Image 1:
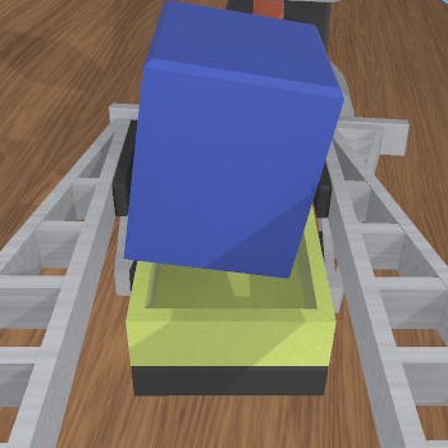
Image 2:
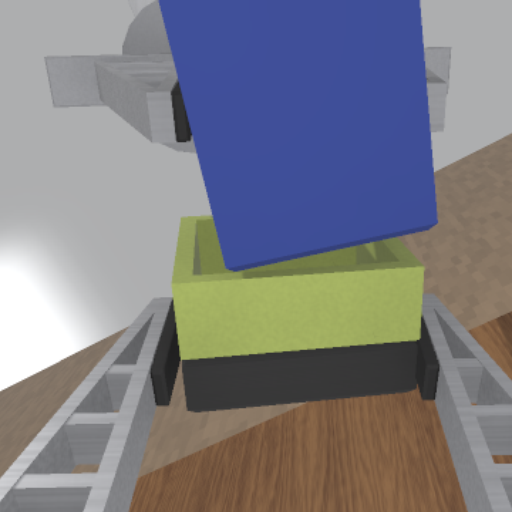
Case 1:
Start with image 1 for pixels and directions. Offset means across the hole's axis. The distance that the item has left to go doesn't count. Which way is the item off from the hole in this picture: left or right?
left

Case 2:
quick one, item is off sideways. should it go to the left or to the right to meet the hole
to the right

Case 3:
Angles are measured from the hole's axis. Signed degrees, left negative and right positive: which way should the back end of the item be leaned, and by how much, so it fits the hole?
-9°

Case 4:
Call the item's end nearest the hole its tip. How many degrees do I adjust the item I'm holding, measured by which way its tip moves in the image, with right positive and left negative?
9°

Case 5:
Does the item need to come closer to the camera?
Yes.
